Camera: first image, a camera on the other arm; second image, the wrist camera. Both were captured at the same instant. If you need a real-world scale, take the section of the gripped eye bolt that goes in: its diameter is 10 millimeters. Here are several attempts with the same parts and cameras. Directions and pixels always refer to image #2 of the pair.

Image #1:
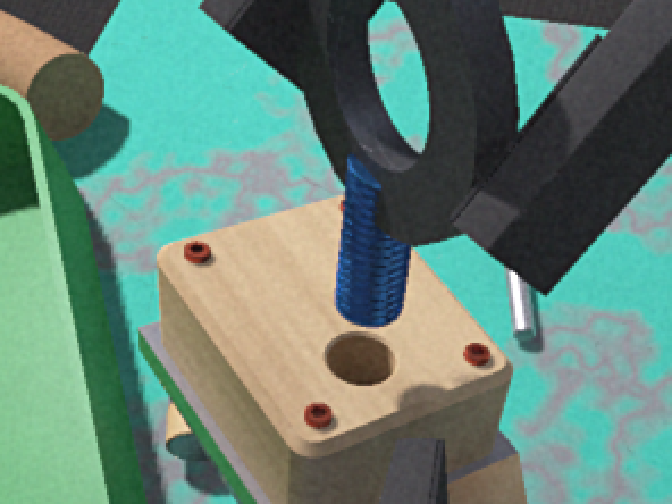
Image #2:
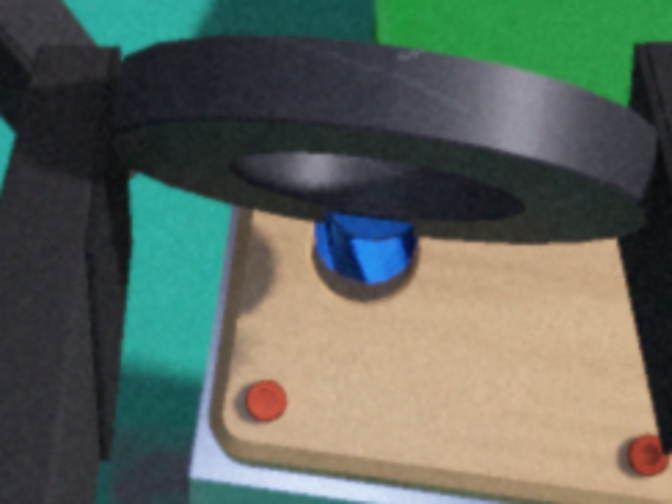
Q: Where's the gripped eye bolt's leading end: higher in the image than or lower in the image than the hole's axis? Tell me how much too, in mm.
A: 0 mm

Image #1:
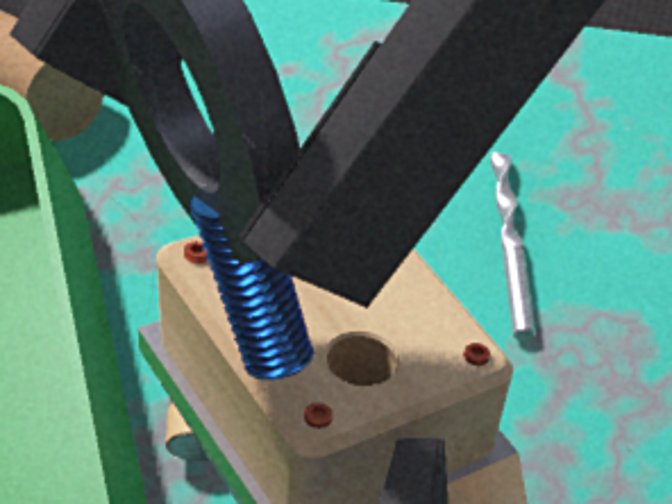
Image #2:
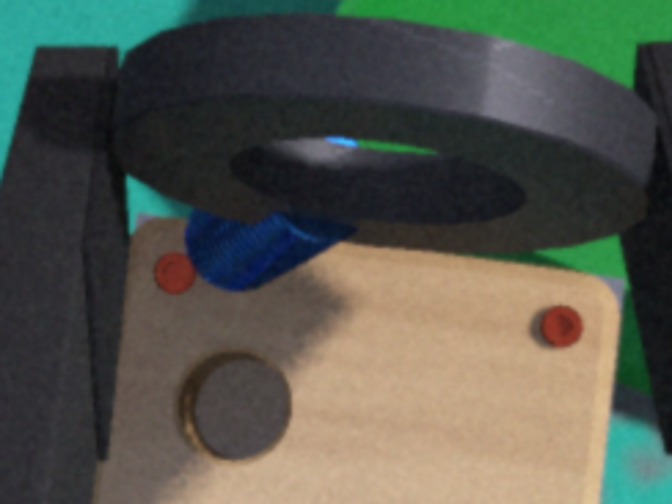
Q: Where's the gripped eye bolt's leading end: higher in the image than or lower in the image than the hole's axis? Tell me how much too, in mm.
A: higher, 15 mm

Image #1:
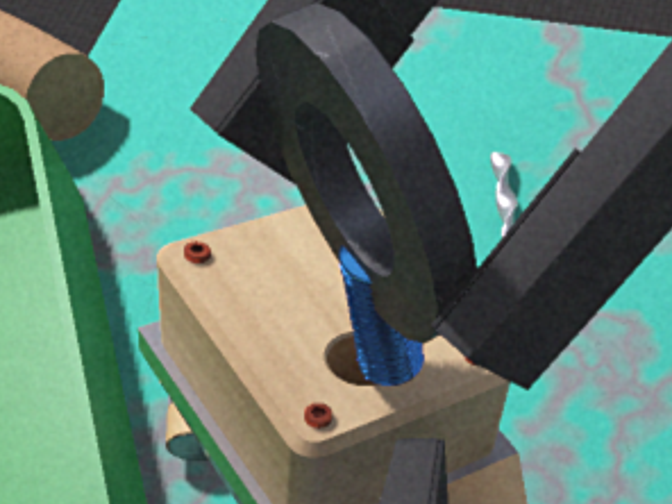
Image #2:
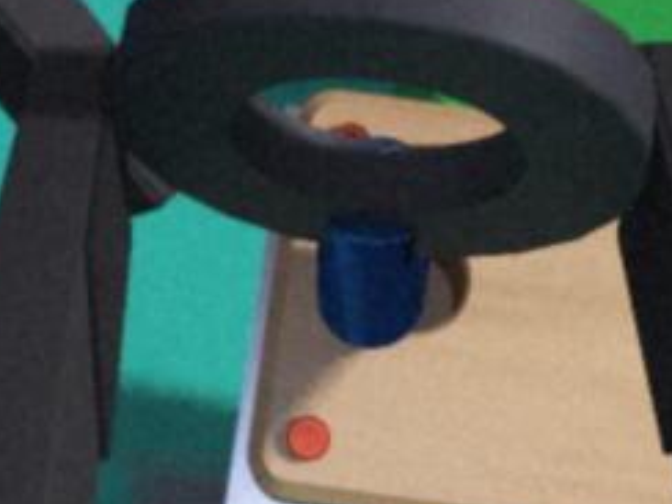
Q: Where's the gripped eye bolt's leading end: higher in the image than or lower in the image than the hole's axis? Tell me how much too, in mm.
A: lower, 2 mm

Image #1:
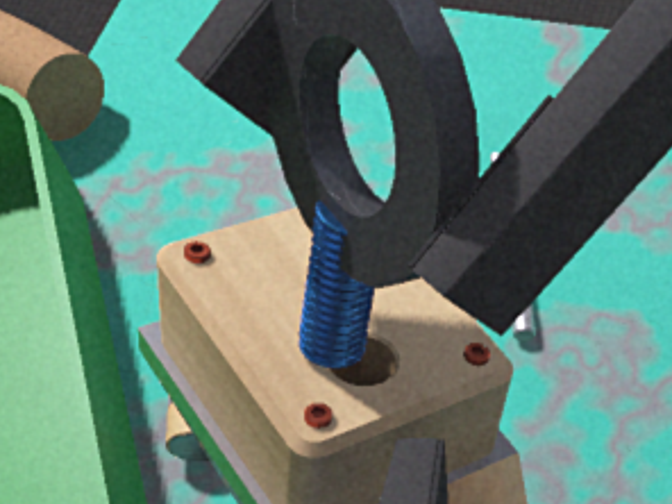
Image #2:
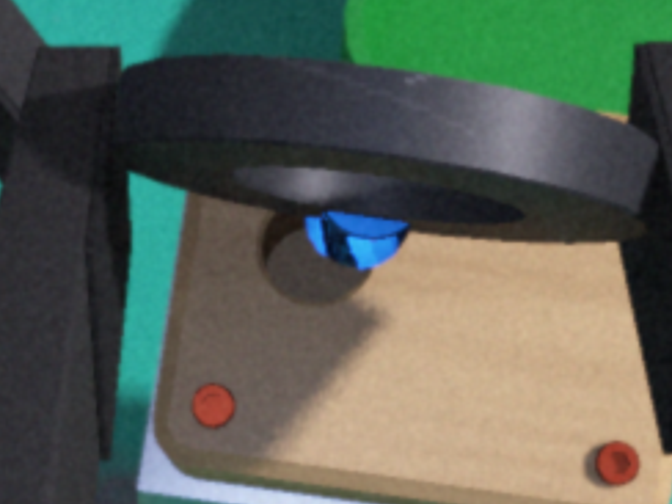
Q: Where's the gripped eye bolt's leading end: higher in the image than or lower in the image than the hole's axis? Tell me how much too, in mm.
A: higher, 3 mm
